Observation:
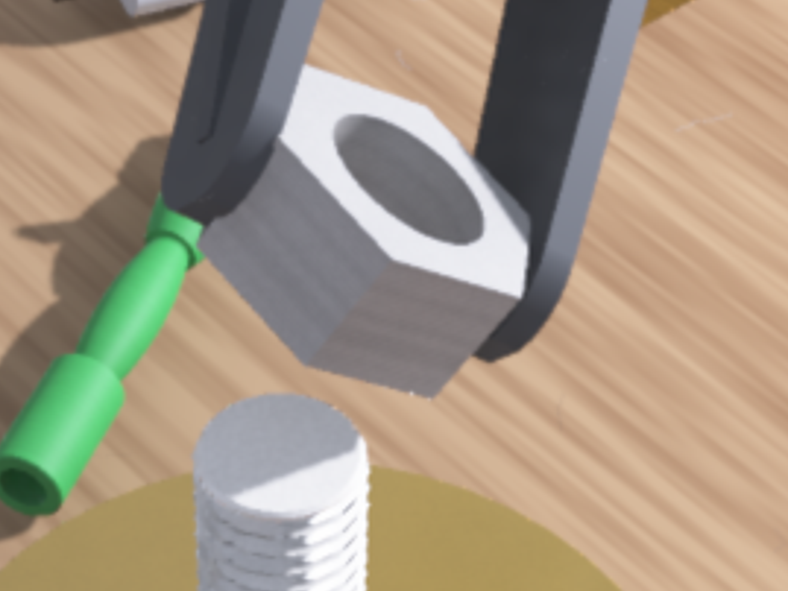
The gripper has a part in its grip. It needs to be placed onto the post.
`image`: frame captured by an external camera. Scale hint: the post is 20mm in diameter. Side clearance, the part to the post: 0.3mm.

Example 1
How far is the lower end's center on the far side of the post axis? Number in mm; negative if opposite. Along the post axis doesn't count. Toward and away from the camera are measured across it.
16.3

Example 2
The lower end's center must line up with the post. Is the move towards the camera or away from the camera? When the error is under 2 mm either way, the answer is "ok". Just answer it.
Towards

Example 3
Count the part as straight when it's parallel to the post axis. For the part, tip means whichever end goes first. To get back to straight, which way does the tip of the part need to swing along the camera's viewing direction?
Away from the camera

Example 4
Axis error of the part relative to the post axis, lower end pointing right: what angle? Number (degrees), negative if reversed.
-33

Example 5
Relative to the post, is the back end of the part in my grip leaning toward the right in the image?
Yes

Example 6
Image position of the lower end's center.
(324,284)

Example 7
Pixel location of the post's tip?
(280,451)

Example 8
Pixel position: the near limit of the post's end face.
(279,511)

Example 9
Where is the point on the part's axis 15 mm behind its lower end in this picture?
(399,191)

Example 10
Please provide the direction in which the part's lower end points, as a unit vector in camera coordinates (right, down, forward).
[-0.56, 0.67, 0.48]

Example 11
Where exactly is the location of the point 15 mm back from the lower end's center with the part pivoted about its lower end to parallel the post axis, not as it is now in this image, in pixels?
(325,185)

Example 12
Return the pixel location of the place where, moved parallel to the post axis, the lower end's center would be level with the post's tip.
(324,348)
